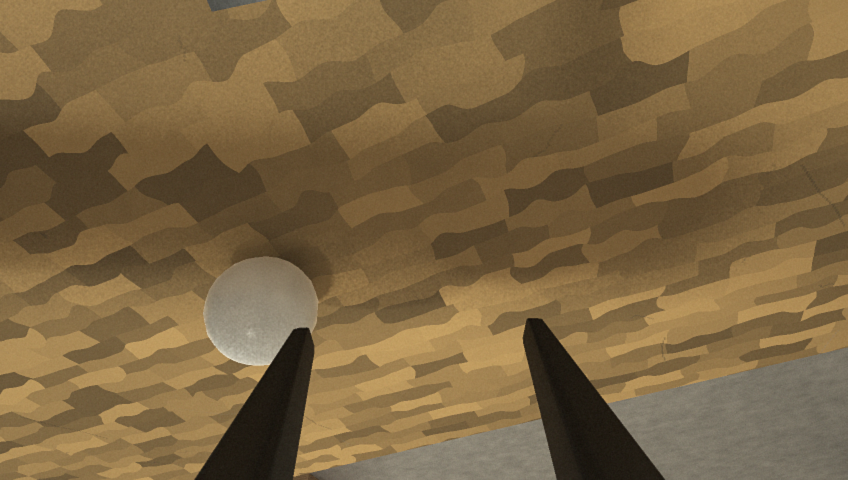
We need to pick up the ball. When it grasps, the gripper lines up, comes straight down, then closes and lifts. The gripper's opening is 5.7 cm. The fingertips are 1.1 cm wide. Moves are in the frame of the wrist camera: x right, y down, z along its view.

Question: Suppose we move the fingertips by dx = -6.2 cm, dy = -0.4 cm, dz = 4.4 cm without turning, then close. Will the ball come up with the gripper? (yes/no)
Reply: yes
